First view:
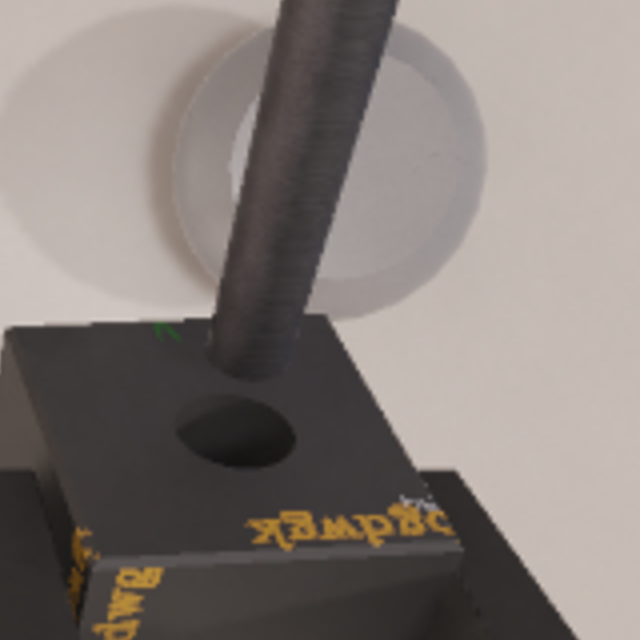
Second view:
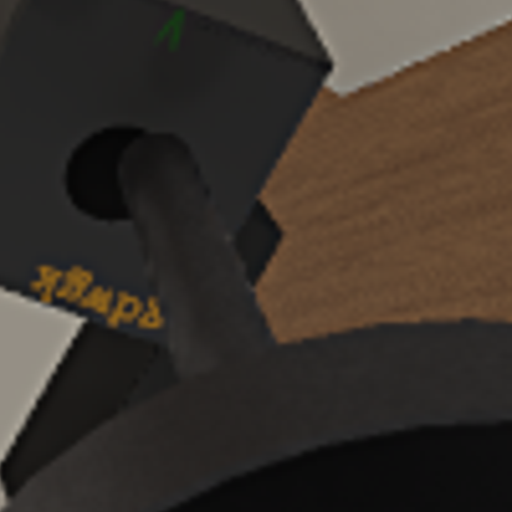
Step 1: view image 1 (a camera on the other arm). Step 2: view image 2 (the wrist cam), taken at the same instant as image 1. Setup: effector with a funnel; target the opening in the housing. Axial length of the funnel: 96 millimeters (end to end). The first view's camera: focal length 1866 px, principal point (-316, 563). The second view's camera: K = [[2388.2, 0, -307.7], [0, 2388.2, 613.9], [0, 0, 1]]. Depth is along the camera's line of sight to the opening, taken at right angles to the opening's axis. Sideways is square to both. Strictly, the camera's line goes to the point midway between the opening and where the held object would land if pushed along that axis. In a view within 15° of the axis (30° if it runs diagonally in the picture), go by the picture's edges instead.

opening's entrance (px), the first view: (234, 430)
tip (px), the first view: (247, 356)
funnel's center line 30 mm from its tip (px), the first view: (330, 34)
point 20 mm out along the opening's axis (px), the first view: (286, 232)
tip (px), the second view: (155, 166)
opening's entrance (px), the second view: (117, 173)
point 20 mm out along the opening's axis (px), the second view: (151, 271)
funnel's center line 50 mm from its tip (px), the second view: (259, 447)
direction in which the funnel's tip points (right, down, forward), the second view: [-0.01, -0.59, 0.81]
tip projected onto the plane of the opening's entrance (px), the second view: (147, 144)
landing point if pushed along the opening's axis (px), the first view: (235, 402)
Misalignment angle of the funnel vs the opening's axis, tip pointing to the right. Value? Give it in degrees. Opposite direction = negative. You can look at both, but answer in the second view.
0
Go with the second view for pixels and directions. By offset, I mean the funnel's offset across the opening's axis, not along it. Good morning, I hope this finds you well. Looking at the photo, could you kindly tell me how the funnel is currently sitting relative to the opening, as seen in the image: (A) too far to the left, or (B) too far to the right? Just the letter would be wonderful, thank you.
B
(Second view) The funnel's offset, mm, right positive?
3.6 mm
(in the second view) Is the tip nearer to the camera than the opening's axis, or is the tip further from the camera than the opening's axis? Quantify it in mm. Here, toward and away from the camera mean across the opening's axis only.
nearer, 1.9 mm
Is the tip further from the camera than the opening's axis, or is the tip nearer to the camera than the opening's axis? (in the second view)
nearer
